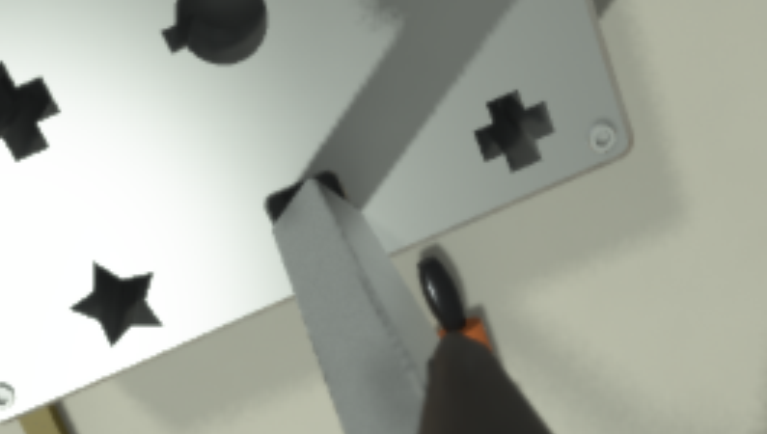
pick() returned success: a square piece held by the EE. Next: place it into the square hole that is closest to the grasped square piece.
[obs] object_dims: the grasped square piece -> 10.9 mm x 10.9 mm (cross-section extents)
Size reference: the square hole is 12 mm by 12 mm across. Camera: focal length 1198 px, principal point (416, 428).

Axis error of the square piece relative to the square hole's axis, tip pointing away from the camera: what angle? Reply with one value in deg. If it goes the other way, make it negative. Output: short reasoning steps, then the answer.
If it were straight, the square piece would be seen about 18° from end-on
It's seen about 17° from end-on
Its rear end leans 18 - 17 = 1° toward the camera, so its tip points away from the camera
Answer: 1
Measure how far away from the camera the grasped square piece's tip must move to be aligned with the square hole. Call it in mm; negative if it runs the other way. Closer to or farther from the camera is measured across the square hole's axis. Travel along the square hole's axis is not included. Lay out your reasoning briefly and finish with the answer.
Tip at (317, 222), square hole at (314, 218)
Gap along the axis ≈ 3.0 mm
Pushed straight in, it lands at (316, 216)
Its miss has a component of 1.5 px toward the camera
Scale that way ≈ 6.08 px/mm
Offset = 1.5 / 6.08 = 0.2 mm
Answer: 0.2
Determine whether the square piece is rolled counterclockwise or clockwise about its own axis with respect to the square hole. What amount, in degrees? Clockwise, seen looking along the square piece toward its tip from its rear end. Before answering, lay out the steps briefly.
Across its tip, its midline runs from (298, 247) to (335, 197)
Matched to the square hole, that would run from (288, 235) to (345, 209)
So it's rolled about 29° counterclockwise
Answer: counterclockwise, 29°
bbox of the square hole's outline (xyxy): [263, 169, 363, 265]
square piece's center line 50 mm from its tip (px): (372, 336)
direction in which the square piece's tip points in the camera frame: [-0.21, -0.43, 0.88]
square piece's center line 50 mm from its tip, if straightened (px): (343, 349)
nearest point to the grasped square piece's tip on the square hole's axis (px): (315, 224)
